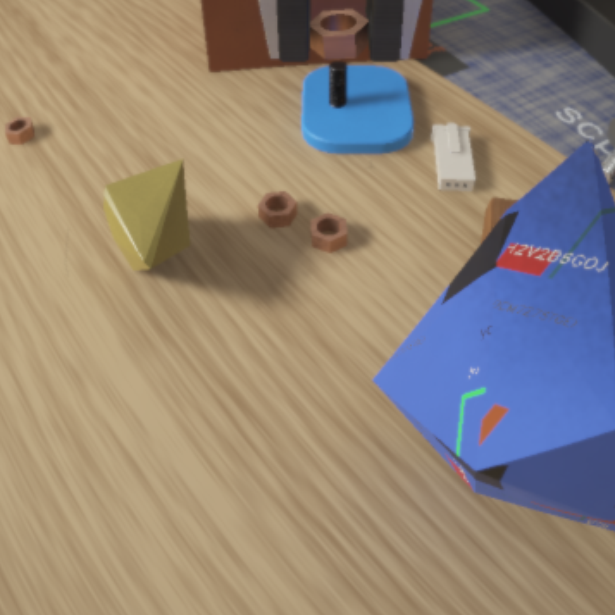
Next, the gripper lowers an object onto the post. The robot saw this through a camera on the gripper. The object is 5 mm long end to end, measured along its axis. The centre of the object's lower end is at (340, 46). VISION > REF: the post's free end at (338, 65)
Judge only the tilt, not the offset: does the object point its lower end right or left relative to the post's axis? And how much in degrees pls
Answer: 4° right
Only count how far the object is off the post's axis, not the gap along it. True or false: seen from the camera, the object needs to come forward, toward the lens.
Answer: False
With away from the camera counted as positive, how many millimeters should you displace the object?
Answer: 78.1 mm
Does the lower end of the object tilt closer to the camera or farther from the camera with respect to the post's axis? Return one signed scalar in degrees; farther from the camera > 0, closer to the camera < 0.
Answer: 0
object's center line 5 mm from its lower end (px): (338, 22)
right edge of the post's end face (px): (347, 65)
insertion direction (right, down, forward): [0.00, 0.68, 0.74]
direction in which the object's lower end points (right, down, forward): [0.07, 0.67, 0.74]
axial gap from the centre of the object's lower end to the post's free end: 52.8 mm
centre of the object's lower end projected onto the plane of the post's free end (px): (337, 243)
